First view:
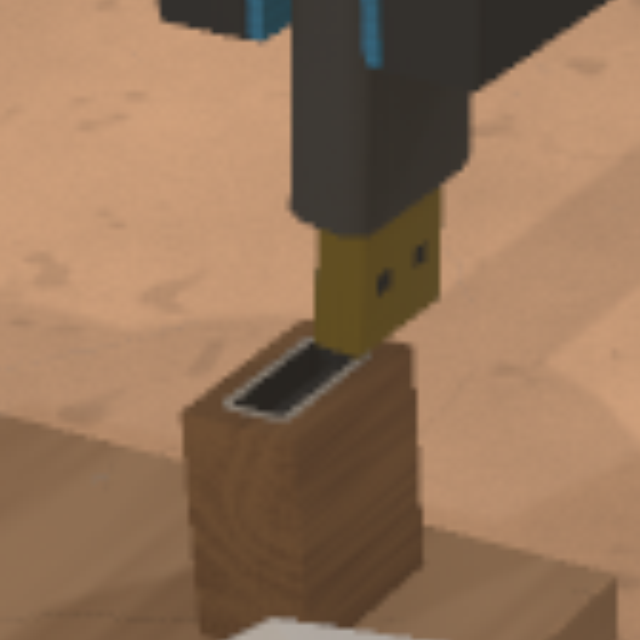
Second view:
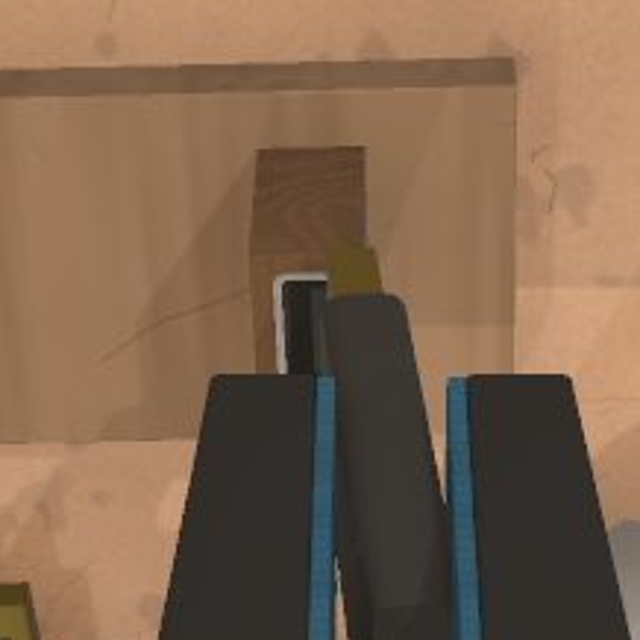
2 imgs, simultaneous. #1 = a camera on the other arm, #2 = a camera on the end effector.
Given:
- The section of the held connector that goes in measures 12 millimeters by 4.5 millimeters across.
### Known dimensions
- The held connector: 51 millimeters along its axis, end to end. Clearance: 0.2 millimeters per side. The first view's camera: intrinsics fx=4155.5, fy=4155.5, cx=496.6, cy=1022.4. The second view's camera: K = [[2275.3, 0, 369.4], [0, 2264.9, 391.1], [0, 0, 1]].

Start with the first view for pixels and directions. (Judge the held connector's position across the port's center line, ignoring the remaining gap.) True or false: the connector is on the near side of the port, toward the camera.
False

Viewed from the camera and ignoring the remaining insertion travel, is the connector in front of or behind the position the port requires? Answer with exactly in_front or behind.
behind

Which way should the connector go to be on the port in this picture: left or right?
left

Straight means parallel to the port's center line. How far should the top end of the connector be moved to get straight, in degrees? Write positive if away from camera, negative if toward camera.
+3°

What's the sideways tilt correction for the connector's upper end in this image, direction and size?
Left, 4°

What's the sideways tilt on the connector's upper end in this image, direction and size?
Right, 4°
